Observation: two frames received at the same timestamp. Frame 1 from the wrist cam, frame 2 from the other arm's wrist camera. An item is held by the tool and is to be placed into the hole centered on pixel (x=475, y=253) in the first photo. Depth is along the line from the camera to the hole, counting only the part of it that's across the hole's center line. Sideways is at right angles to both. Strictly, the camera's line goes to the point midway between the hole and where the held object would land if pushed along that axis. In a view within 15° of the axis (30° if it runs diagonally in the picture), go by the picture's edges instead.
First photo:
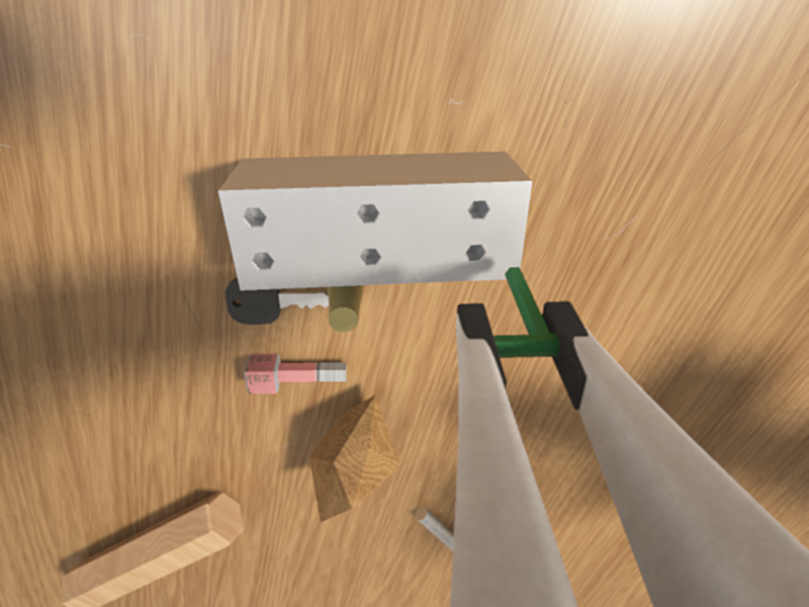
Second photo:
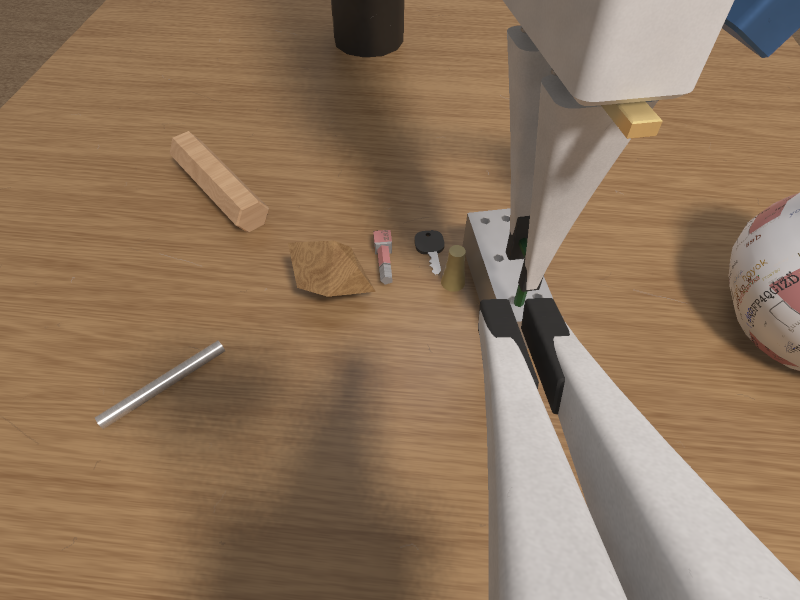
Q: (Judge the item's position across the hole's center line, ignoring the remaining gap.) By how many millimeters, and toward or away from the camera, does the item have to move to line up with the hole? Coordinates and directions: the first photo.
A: 6.7 mm toward the camera.
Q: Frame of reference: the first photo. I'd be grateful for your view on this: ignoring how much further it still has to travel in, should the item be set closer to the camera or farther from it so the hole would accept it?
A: closer
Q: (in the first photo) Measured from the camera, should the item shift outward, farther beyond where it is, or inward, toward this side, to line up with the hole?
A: Inward
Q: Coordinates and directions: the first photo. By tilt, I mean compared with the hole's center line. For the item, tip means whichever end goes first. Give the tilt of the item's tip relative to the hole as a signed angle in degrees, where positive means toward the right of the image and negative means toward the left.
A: +2°
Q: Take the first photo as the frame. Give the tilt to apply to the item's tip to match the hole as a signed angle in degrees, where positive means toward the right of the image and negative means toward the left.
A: -2°
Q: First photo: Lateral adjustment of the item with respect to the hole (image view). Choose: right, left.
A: Left
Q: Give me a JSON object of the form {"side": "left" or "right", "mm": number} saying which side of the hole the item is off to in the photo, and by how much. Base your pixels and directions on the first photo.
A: {"side": "right", "mm": 8.1}
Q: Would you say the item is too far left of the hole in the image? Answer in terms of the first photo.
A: No
